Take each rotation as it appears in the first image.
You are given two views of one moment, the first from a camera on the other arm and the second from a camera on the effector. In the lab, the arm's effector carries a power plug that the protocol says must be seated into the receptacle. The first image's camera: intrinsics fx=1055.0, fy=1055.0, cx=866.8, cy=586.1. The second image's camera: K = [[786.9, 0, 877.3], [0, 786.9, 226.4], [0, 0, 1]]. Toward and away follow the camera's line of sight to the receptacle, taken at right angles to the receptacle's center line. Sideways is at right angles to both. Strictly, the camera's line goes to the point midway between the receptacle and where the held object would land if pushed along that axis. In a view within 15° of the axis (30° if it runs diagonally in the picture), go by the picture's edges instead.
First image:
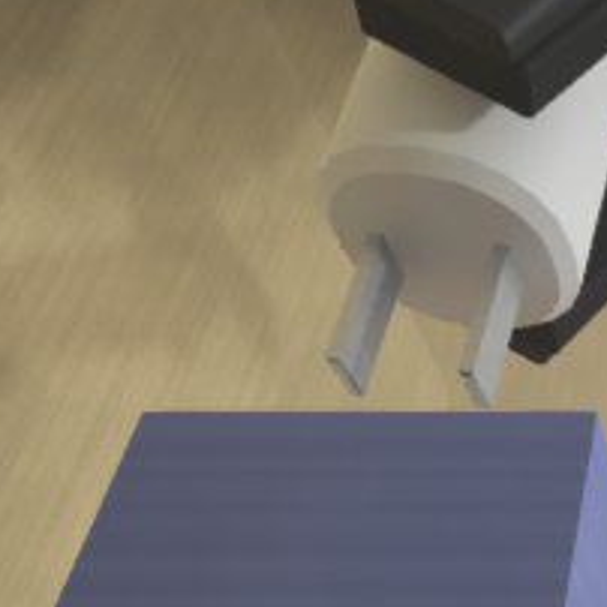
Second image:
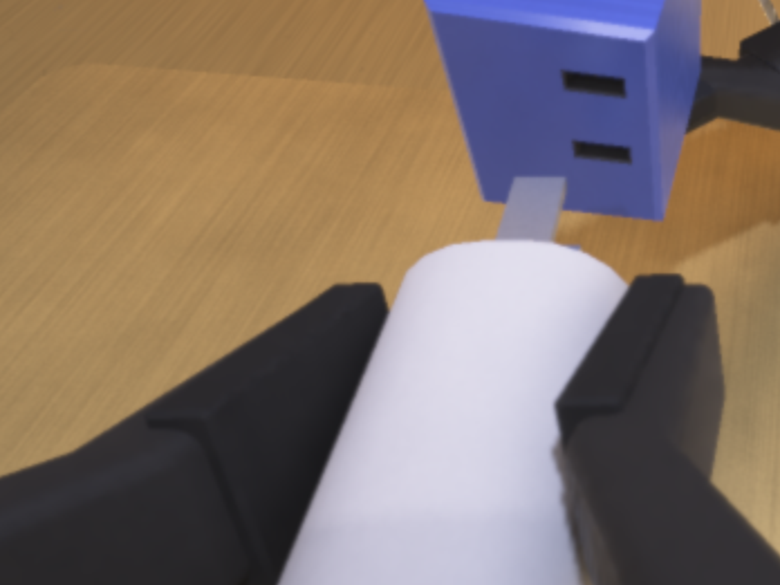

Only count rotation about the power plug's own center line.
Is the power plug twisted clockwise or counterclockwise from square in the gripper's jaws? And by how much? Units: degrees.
counterclockwise, 7°
